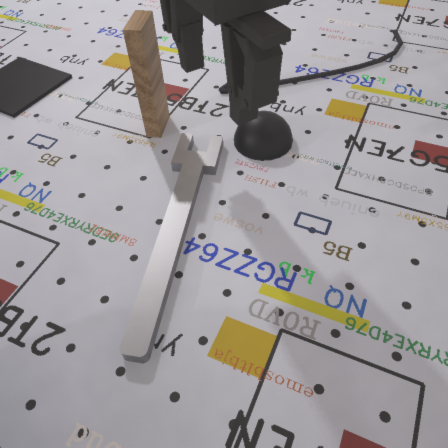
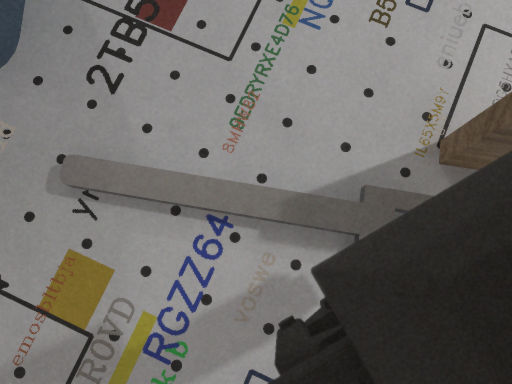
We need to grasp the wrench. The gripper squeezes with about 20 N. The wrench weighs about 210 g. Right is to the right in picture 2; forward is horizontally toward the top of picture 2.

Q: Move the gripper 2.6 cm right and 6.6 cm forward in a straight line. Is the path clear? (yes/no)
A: no
